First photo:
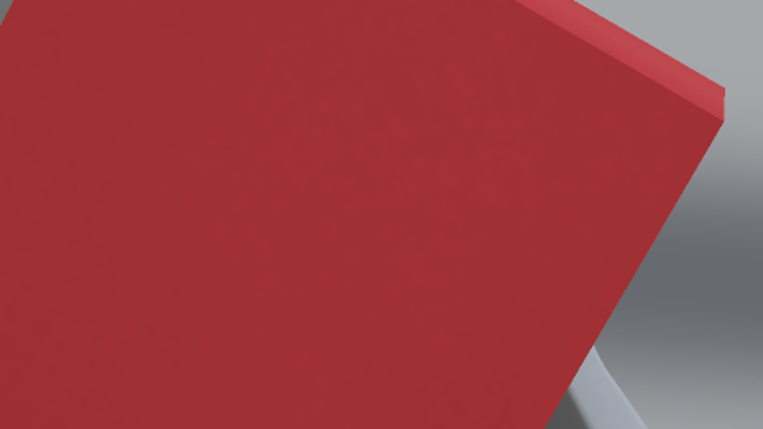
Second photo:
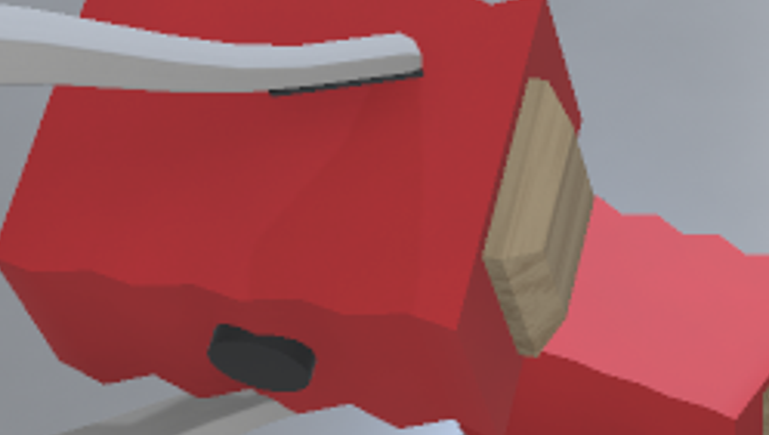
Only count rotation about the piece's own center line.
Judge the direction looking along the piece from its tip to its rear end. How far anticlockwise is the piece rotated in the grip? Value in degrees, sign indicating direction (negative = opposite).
32
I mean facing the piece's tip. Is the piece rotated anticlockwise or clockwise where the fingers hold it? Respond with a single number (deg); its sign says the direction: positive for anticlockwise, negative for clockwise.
32
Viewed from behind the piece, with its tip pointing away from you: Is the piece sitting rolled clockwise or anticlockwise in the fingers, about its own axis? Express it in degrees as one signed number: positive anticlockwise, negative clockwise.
-32
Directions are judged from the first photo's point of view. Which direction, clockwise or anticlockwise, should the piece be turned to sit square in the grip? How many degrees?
Anticlockwise, 32°
